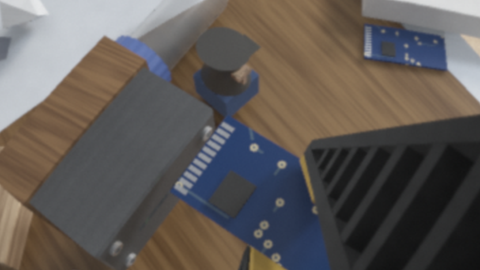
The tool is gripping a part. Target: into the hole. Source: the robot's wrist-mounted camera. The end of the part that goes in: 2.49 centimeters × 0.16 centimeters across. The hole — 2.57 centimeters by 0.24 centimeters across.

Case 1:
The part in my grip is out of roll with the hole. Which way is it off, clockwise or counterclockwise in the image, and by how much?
Counterclockwise, by 4.4°.
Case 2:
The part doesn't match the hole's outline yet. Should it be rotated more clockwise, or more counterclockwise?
It should be rotated more clockwise.
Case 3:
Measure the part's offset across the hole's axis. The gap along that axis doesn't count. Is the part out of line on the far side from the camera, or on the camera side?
On the camera side, 19.3 mm.
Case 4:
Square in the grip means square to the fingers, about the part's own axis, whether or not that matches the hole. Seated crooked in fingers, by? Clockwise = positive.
+26.7°
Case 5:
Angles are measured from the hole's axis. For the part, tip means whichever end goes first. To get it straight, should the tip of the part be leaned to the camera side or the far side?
Lean it 2.0° to the camera side.
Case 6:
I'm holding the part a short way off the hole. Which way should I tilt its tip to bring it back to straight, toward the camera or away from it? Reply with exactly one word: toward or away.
toward
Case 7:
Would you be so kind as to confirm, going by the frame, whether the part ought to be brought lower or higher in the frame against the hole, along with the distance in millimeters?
Lower, 15.1 mm
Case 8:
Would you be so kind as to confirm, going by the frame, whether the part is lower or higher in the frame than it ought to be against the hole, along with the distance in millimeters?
Higher, 15.1 mm
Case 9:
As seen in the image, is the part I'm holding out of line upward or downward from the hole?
upward
